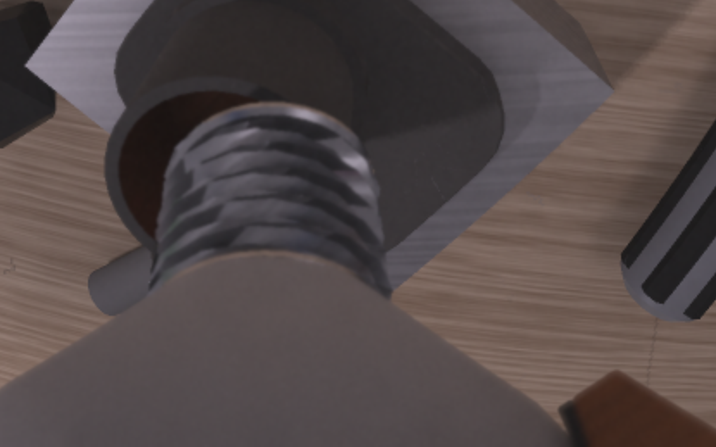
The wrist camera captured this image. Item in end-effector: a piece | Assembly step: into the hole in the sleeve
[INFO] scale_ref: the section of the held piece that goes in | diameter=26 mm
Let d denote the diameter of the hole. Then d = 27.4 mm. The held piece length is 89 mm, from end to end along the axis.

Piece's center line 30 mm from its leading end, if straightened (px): [227, 345]
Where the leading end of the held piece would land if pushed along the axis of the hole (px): [275, 166]
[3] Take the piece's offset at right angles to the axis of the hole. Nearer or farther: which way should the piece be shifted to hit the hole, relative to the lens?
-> Farther
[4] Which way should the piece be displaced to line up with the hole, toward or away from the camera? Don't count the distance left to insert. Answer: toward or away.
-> away
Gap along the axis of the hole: 4 mm
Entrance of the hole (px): [220, 185]
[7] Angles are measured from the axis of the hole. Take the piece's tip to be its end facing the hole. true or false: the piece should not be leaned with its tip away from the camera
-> false
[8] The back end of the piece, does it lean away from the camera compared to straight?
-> Yes
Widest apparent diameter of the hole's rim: 212 px
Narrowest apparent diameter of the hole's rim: 174 px
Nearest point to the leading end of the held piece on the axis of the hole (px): [215, 200]
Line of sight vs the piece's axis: 40 degrees
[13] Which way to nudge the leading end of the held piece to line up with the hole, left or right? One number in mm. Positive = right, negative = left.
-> -6
